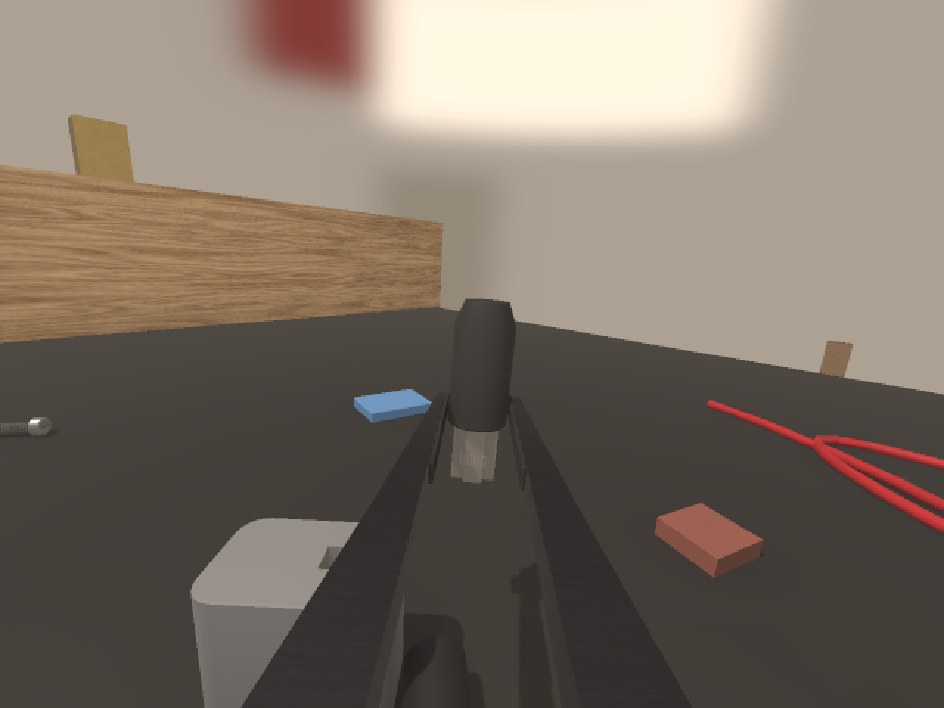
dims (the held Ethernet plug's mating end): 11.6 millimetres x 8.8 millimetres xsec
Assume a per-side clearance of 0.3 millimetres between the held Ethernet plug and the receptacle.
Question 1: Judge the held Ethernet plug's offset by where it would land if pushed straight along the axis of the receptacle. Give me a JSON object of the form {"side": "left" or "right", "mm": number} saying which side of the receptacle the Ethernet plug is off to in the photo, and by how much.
{"side": "right", "mm": 29.8}
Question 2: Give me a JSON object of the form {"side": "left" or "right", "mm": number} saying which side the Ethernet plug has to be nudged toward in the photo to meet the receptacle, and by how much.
{"side": "left", "mm": 29.8}
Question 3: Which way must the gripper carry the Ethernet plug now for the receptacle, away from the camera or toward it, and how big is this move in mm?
Toward the camera, 20.1 mm.
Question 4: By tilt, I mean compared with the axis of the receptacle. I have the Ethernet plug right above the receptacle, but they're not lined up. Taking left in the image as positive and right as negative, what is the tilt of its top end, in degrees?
-2°
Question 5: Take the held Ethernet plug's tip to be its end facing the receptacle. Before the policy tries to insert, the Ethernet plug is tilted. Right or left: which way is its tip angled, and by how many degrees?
Left, 2 degrees
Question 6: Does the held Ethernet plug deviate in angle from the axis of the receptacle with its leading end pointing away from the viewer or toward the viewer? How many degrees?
toward, 2°
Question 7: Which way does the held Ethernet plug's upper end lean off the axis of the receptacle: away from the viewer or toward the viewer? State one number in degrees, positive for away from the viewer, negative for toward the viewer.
2
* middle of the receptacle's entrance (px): (350, 558)
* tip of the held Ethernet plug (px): (472, 473)
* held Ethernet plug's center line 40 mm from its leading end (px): (484, 331)
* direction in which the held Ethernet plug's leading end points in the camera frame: [-0.08, 0.98, 0.20]
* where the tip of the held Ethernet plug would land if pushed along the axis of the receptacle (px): (470, 505)
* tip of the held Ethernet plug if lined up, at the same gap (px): (349, 520)
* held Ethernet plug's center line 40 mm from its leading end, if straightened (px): (480, 332)
